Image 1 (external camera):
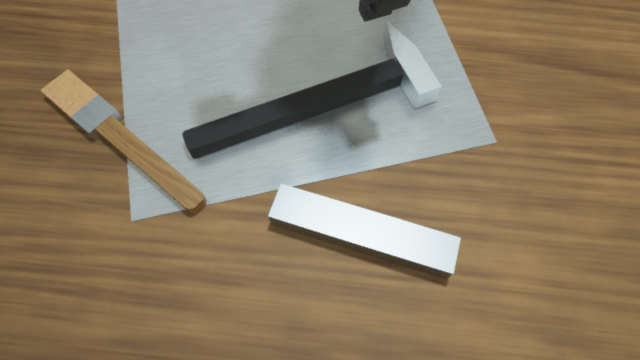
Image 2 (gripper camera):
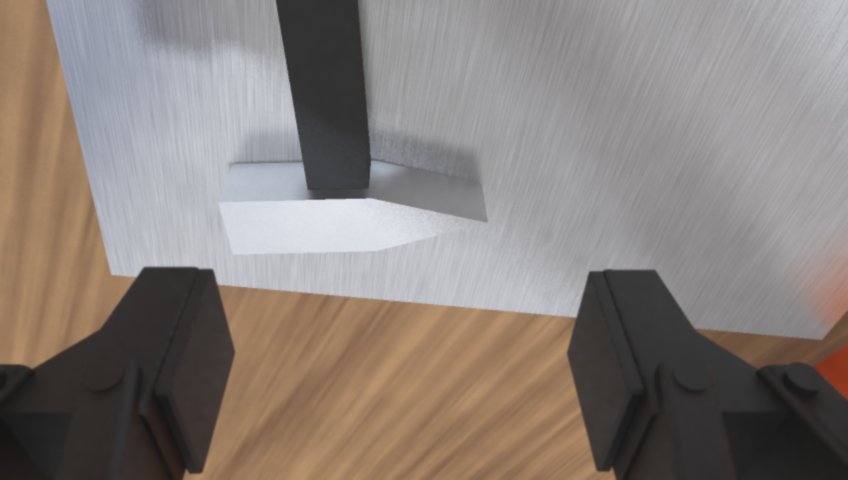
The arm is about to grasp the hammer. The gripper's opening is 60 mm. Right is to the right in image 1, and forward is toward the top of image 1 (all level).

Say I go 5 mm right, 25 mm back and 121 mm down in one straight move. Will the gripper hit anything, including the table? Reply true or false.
true
